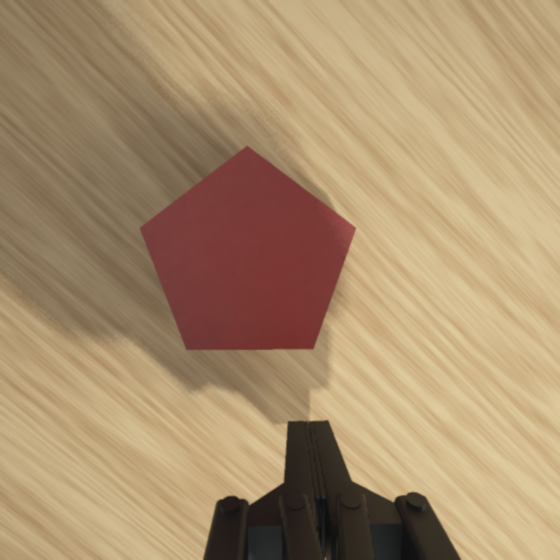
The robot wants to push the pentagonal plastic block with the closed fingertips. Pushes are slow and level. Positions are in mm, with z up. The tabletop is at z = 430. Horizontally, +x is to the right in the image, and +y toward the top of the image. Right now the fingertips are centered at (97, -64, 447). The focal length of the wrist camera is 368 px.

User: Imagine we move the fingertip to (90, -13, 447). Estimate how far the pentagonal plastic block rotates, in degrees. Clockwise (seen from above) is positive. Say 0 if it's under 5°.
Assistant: -9

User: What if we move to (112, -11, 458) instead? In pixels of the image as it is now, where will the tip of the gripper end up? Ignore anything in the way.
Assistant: (368, 301)

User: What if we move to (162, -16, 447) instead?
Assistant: (513, 309)
